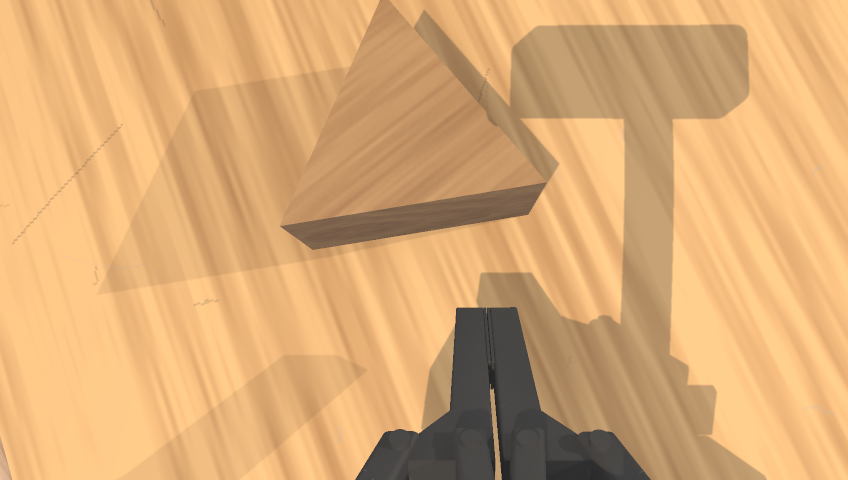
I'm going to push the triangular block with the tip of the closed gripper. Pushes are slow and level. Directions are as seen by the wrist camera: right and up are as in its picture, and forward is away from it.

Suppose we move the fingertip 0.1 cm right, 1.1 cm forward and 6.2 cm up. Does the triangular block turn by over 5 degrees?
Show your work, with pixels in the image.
The push goes from (486, 321) to (486, 105).
In the image, it goes mostly up.
The center of mass is at (407, 154). Projected to the push's height, it's at (405, 143).
The push's line passes right of the center of mass.
Pushing up, right of the center of mass, turns it counterclockwise.
Answer: Yes

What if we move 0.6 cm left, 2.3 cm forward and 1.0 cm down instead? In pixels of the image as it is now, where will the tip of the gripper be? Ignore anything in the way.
(458, 344)

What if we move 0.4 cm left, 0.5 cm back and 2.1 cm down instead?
(472, 400)

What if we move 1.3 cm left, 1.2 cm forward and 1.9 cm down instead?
(440, 378)
